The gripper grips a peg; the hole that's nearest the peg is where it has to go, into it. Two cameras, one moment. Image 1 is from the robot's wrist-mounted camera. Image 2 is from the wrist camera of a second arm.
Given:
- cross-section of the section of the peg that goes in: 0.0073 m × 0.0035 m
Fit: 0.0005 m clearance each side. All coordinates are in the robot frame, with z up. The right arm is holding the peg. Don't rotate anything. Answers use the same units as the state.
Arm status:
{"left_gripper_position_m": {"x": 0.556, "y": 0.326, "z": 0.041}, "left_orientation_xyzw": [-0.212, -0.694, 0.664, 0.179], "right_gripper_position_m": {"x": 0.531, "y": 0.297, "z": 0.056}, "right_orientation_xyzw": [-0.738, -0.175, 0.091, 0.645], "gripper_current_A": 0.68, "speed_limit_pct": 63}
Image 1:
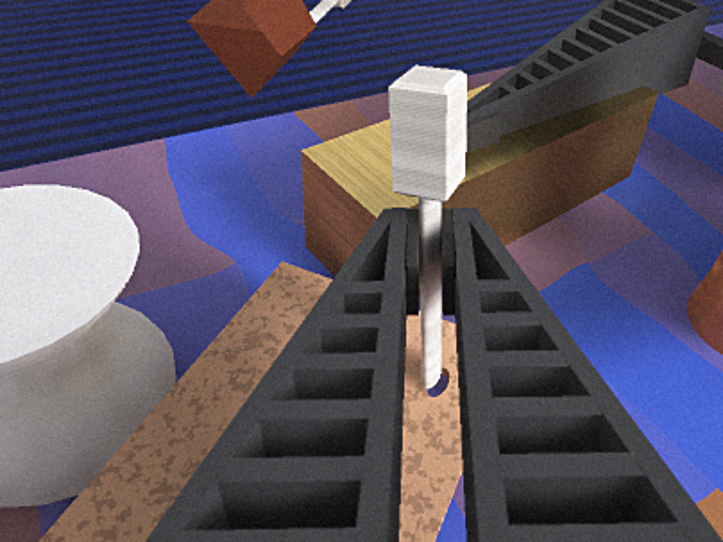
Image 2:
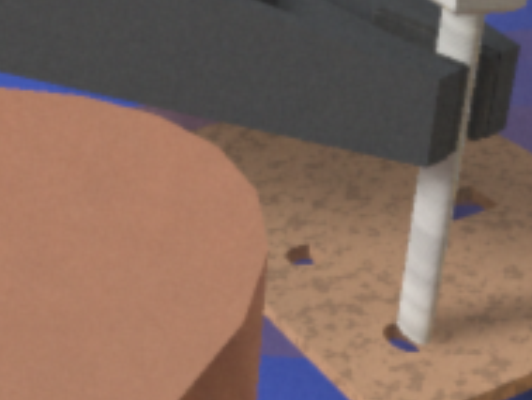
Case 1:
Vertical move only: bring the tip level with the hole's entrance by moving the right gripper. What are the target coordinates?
{"x": 0.531, "y": 0.297, "z": 0.055}
